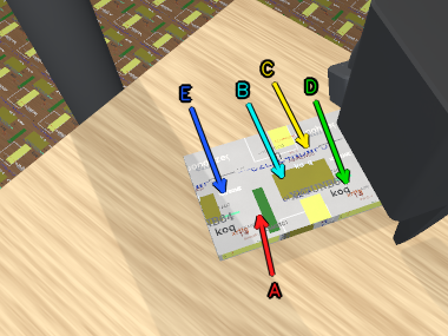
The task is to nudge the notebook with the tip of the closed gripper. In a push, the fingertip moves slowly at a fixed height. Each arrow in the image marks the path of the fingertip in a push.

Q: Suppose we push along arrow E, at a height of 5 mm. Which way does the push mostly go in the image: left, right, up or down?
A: down

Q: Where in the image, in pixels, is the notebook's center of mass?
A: [285, 179]

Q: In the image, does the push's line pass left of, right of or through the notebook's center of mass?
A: Left of it

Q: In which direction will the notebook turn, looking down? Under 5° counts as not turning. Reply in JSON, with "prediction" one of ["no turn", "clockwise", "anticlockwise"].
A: {"prediction": "anticlockwise"}
